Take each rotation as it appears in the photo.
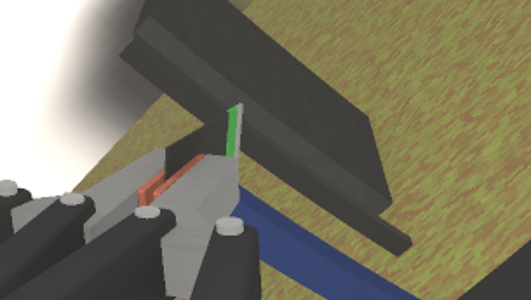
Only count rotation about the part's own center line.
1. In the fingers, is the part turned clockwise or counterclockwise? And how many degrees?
clockwise, 6°
